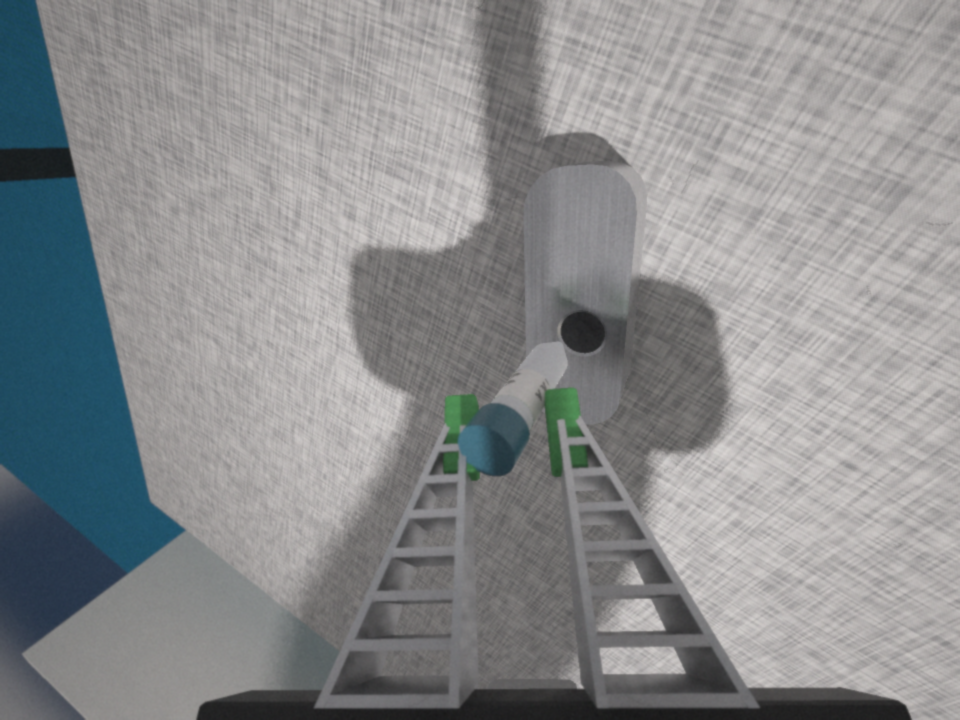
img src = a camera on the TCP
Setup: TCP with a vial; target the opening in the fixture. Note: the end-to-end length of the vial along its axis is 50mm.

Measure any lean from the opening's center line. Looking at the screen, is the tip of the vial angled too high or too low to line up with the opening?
Too high
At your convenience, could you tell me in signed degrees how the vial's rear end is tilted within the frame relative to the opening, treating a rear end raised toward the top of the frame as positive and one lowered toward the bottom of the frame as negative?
-2°
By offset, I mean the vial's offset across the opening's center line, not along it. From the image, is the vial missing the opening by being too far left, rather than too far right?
Yes
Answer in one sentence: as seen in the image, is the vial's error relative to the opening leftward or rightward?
Its error is leftward.
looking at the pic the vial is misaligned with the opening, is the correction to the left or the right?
to the right
